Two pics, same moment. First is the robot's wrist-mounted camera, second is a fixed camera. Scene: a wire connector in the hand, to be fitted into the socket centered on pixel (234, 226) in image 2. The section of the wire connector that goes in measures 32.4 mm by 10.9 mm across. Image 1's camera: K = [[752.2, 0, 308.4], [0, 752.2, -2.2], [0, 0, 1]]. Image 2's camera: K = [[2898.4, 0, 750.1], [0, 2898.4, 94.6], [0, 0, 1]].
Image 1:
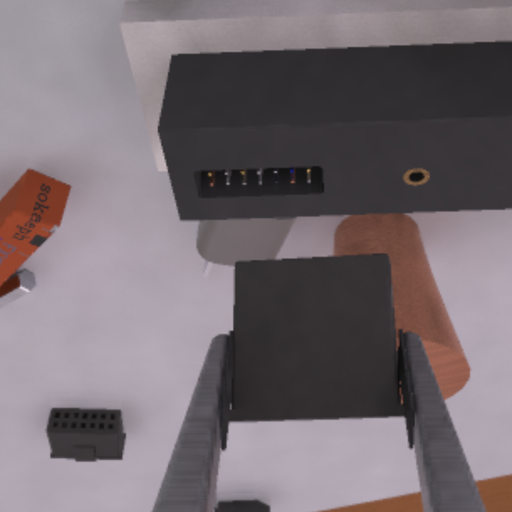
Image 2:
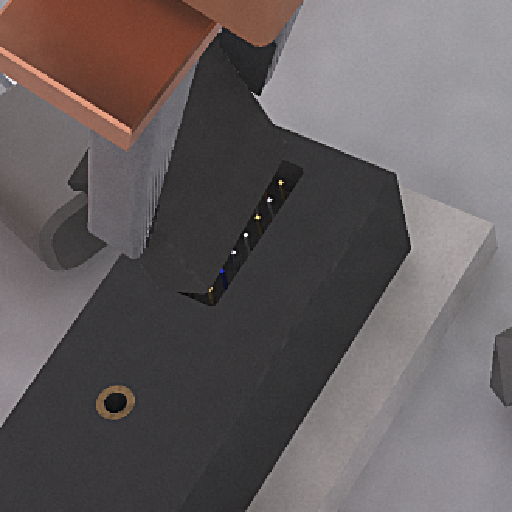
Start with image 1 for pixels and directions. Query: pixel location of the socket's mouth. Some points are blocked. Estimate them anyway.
(259, 182)

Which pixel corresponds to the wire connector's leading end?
(313, 262)

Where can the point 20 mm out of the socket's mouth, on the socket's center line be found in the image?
(256, 252)

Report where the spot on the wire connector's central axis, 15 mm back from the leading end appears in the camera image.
(315, 338)

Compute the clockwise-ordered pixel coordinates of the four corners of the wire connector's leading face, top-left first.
(233, 261), (388, 252), (390, 263), (244, 270)

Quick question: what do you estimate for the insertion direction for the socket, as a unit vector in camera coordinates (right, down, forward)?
[-0.01, -0.63, 0.78]

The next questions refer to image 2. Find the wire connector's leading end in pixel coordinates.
(225, 217)

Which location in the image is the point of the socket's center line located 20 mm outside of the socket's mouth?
(216, 165)

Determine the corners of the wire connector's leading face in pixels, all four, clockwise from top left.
(241, 143), (291, 146), (208, 295), (156, 290)

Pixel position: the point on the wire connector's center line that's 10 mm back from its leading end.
(197, 179)

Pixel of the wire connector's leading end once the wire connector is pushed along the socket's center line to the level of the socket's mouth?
(252, 309)

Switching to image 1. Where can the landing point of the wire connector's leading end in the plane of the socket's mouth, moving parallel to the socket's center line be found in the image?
(311, 149)

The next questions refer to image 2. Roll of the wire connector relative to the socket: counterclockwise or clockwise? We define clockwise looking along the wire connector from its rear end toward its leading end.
counterclockwise

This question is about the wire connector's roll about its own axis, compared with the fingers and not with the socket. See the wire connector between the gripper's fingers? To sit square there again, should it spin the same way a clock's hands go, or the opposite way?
It should spin the same way as a clock's hands, by 7°.

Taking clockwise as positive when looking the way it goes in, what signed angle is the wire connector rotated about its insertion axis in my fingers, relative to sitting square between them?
-7°

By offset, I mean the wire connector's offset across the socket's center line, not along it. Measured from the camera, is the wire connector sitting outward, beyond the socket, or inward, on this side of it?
Inward

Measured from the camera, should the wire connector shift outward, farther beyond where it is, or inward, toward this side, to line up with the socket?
Outward

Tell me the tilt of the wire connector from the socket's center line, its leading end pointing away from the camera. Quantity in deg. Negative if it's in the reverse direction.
-15

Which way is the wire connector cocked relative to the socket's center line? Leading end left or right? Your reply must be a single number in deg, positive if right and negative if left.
15

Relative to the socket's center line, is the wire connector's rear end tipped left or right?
left

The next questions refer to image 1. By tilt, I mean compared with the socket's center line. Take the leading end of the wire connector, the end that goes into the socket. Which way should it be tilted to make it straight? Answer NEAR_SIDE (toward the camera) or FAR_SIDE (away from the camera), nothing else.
FAR_SIDE

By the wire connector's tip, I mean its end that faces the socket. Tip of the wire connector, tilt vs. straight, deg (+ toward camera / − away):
21°
